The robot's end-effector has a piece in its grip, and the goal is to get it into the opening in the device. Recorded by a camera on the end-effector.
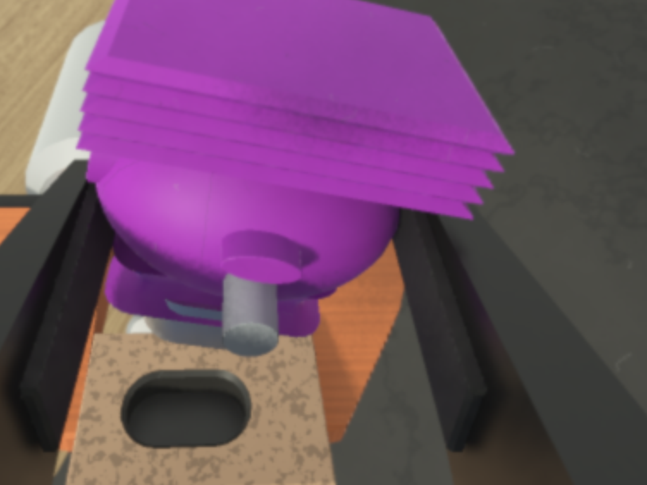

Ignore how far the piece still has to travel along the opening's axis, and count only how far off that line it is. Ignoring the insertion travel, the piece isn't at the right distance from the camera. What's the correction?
Move it farther from the camera.
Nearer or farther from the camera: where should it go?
farther
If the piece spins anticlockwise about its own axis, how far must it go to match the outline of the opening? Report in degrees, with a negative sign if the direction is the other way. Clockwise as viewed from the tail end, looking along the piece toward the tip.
3
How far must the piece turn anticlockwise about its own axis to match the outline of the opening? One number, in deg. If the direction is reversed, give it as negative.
3
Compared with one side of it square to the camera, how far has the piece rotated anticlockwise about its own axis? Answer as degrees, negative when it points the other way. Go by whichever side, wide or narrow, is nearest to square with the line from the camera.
13
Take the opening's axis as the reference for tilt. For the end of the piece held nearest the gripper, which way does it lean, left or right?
right
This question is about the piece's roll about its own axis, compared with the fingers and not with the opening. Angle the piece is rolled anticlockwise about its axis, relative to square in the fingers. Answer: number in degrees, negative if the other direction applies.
1
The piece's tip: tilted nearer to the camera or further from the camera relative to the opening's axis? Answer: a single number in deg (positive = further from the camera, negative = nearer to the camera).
1
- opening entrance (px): [186, 406]
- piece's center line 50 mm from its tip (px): [294, 54]
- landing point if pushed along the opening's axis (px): [204, 412]
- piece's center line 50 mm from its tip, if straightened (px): [216, 43]
